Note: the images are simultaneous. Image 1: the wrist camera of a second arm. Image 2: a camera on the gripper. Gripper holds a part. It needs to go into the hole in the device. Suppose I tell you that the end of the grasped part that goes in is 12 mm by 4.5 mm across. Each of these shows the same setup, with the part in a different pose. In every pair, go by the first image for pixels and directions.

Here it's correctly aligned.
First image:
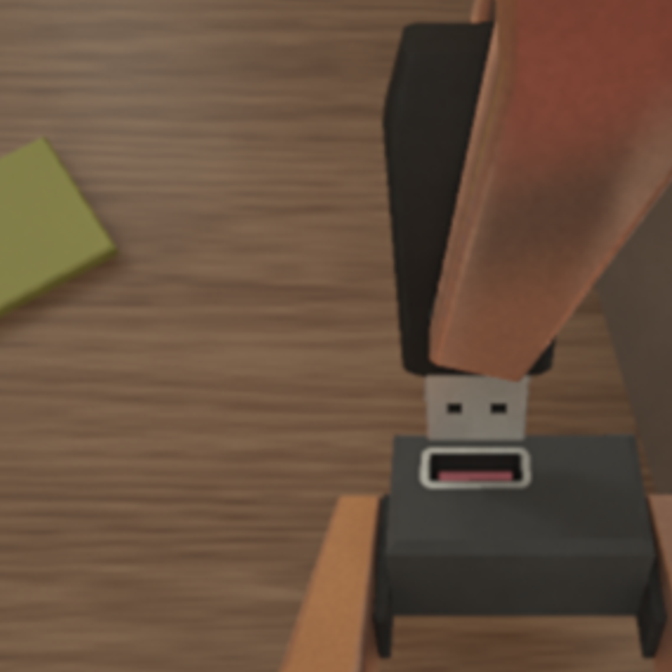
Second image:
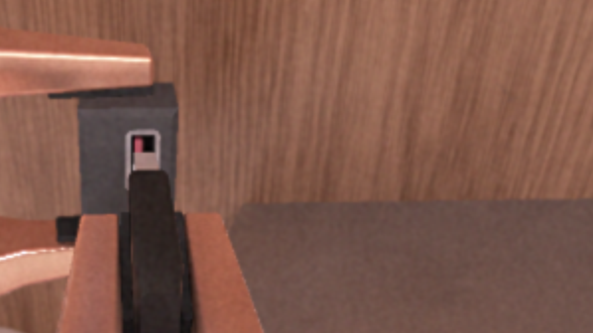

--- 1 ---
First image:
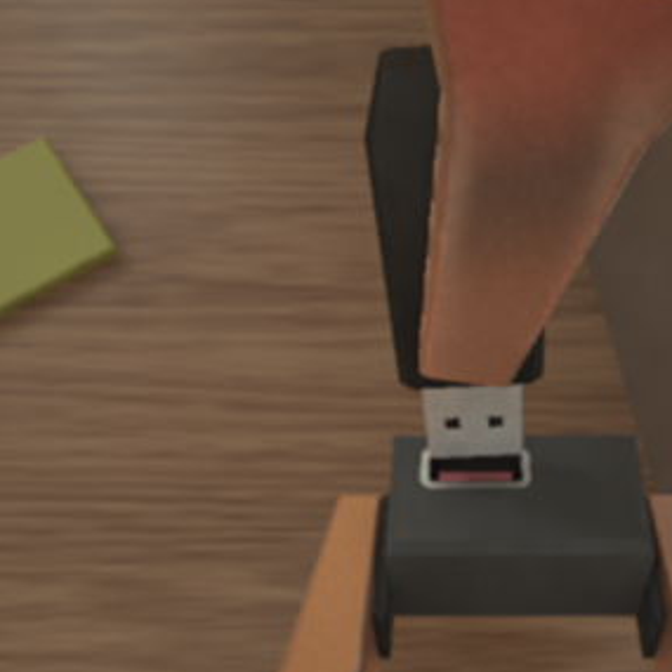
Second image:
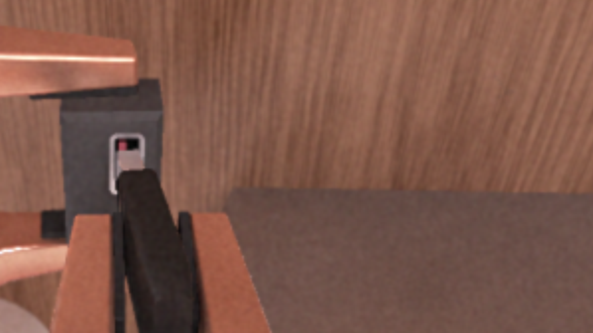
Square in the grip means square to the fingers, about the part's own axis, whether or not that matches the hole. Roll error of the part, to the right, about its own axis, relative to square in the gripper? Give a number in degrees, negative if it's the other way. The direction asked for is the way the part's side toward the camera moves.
0
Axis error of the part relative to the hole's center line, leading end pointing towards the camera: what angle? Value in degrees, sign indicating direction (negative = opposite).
6

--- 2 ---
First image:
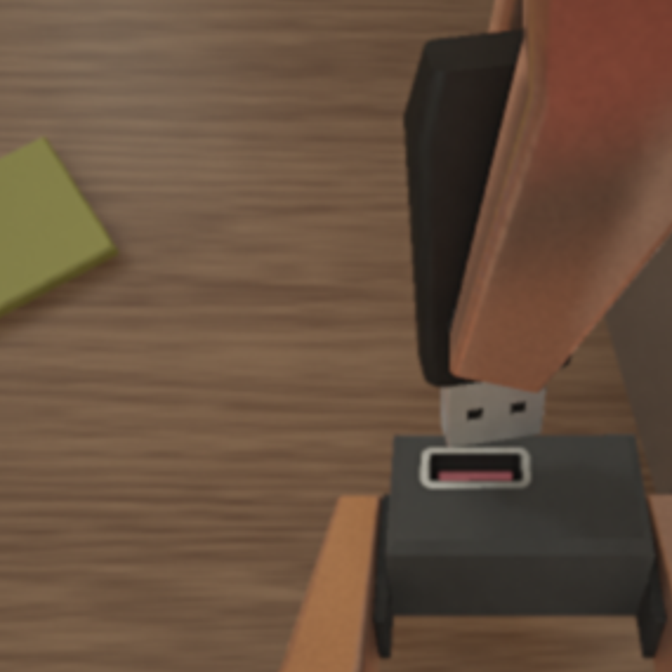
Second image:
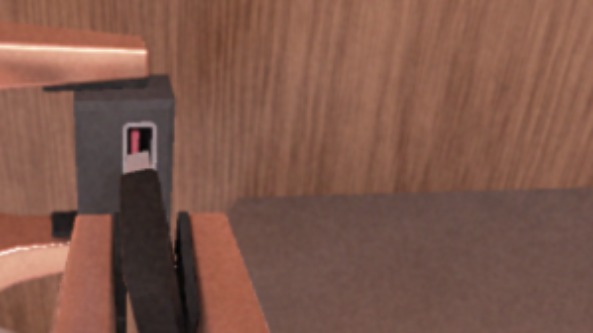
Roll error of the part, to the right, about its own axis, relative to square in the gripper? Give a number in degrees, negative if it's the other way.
12
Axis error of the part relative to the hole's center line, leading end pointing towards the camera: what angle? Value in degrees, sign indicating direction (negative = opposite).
-1

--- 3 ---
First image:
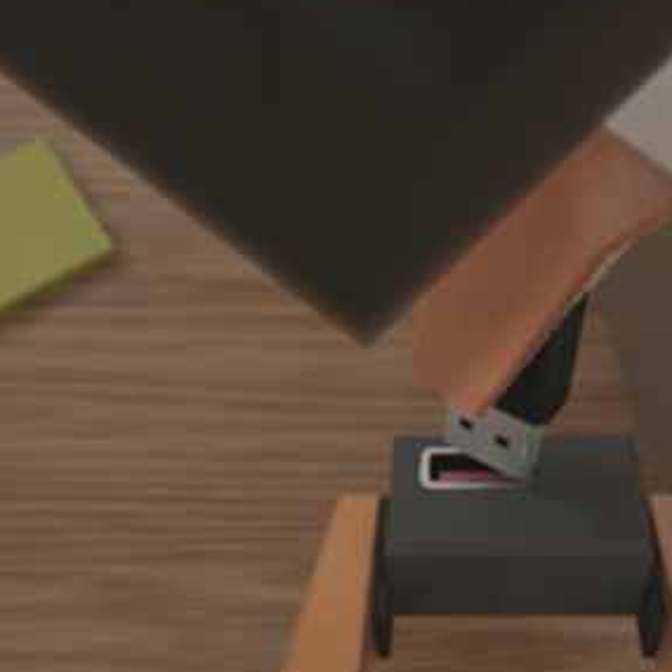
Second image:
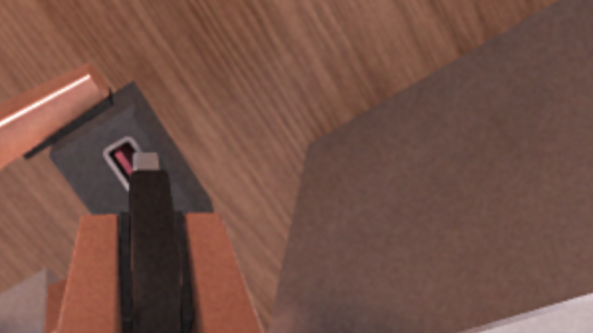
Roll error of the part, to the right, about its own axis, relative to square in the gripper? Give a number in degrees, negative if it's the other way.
0
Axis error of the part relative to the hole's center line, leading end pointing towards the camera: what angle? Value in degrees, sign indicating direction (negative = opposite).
0

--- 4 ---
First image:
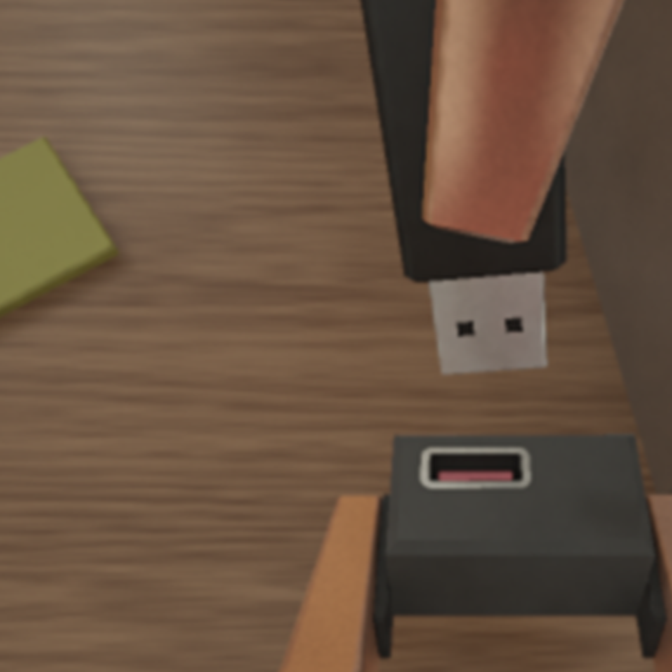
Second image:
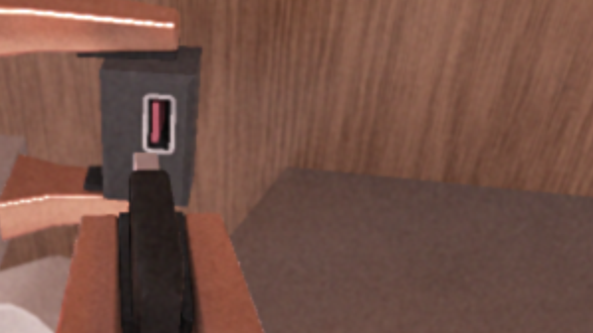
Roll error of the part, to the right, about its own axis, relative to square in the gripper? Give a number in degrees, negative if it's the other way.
-1
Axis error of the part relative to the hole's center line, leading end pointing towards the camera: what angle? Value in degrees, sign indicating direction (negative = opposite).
11
